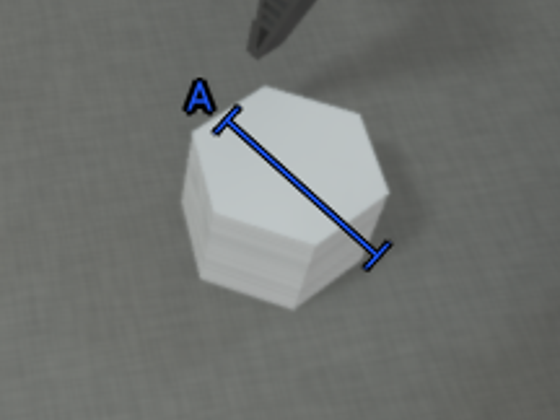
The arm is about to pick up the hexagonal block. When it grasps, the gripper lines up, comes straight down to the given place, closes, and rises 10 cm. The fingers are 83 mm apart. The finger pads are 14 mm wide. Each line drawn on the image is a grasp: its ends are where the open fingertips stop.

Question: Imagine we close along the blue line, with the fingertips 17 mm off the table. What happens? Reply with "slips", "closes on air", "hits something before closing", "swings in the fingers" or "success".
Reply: success
